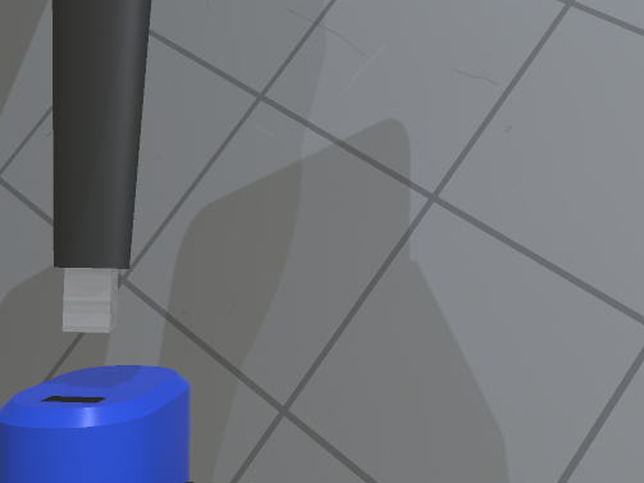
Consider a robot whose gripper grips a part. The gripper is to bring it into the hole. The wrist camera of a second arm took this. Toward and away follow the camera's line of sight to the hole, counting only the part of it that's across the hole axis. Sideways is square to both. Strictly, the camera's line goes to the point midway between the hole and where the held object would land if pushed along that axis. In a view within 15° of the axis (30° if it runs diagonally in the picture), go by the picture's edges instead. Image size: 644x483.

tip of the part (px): [89, 331]
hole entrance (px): [74, 399]
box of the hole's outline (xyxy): [39, 395, 107, 403]
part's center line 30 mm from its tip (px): [100, 55]
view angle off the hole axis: 76°
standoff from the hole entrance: 6.4 mm
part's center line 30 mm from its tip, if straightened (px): [89, 48]
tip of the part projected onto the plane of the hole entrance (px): [89, 390]
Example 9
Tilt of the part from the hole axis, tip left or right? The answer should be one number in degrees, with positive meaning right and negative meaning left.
-2
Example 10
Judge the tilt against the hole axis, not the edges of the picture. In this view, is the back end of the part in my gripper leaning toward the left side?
No
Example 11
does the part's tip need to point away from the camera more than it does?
yes
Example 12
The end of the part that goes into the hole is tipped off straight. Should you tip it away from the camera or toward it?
away
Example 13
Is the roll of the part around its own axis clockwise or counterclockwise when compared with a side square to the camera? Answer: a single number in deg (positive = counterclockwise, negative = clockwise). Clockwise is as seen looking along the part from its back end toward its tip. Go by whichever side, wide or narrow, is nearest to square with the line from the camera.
-29
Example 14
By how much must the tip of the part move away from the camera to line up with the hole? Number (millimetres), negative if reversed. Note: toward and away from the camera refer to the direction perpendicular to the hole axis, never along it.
-3.3
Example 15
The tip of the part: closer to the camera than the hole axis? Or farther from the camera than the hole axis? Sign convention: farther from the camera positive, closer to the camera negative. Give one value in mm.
3.3
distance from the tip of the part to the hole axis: 3.6 mm
